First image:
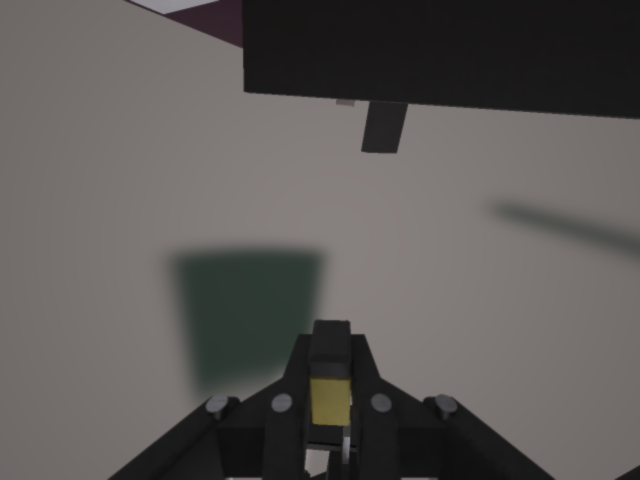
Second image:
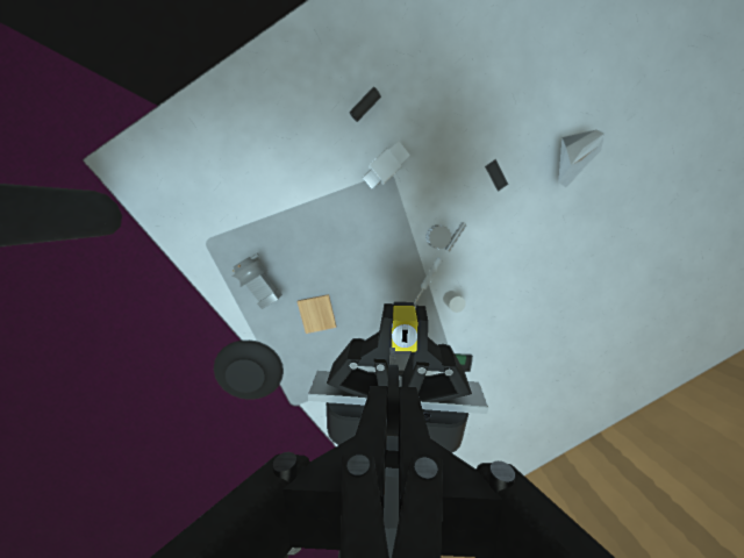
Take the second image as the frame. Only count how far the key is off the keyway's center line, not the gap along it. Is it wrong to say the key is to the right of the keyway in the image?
Yes
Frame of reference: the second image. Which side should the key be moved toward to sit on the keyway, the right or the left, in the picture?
right
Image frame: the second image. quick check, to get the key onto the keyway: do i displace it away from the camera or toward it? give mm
away from the camera, 1 mm
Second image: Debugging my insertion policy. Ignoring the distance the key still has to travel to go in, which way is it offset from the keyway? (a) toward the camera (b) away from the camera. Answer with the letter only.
a
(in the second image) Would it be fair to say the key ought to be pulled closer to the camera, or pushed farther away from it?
pushed
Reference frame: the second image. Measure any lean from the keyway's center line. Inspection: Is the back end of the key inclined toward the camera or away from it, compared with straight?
The back end is inclined 2° away from the camera.
